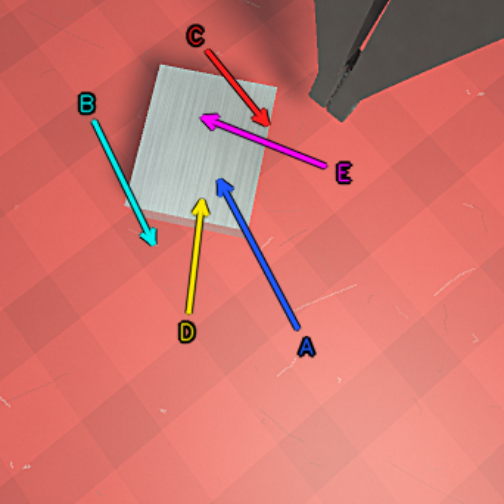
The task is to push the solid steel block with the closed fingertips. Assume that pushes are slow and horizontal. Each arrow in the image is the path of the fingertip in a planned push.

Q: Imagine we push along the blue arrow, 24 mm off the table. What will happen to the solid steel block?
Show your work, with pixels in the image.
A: The push goes from [297, 328] to [220, 181].
In the image, it goes mostly up.
The center of mass is at [204, 156]. Projected to the push's height, it's at [203, 150].
The push's line passes through the center of mass.
Pushing up, through the center of mass, slides it with almost no turn.
Answer: It slides along with almost no turn.
